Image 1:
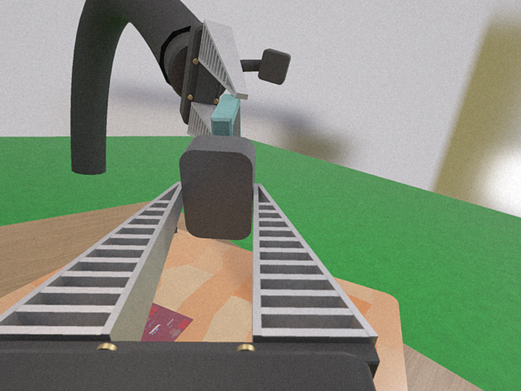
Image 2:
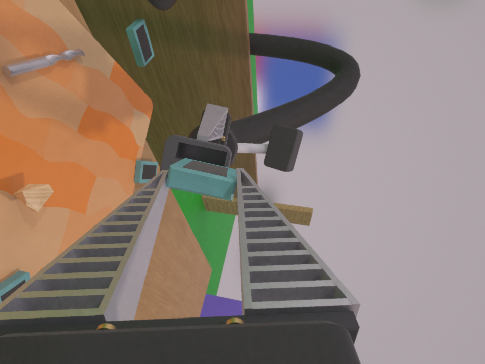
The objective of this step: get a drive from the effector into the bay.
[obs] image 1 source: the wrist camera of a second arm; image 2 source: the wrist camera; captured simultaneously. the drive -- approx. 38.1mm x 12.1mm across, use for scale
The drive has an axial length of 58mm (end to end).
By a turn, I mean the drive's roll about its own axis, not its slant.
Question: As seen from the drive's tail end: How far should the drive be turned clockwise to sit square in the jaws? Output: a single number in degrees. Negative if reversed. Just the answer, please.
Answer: -14

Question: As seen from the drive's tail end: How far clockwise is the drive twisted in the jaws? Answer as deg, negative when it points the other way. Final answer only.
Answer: 14

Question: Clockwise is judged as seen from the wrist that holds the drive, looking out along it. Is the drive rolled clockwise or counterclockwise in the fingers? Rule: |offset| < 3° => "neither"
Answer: clockwise
